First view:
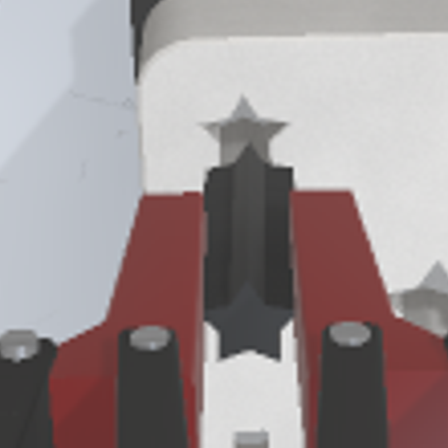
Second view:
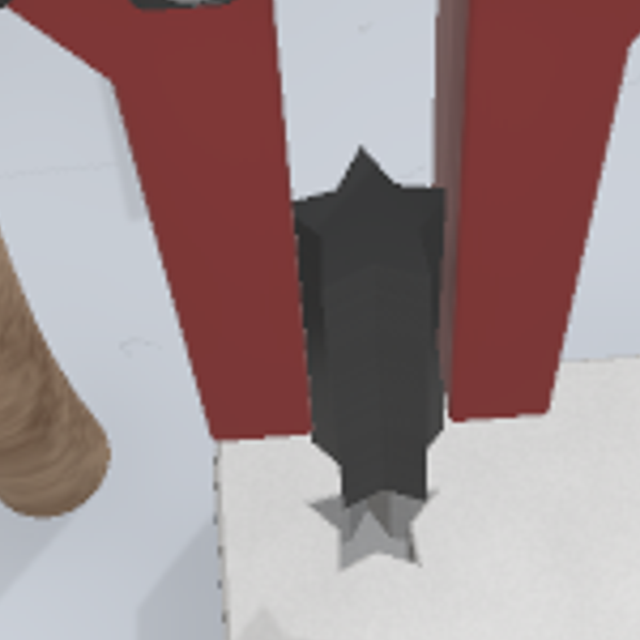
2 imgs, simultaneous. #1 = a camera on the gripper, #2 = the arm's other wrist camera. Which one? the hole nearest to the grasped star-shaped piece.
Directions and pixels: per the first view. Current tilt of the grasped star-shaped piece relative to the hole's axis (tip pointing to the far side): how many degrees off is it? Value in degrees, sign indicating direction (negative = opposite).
2
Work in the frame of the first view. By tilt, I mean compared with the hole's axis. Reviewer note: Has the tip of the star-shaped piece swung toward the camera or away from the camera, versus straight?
The tip has swung 2° away from the camera.
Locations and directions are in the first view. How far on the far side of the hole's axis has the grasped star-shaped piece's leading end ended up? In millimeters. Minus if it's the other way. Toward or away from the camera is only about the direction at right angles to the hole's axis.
-0.4
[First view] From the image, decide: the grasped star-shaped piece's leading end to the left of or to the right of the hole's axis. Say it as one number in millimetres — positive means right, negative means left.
0.8
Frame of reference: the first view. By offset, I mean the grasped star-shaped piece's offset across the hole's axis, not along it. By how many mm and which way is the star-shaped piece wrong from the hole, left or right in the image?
0.8 mm right
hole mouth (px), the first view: [244, 137]
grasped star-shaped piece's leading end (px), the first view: [249, 181]
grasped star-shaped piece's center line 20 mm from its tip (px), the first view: [249, 245]
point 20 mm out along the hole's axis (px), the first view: [245, 198]
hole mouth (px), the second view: [373, 516]
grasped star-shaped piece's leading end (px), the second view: [379, 455]
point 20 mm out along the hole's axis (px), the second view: [372, 439]
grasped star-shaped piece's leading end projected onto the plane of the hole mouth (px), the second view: [379, 512]
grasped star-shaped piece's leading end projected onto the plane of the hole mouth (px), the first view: [248, 135]
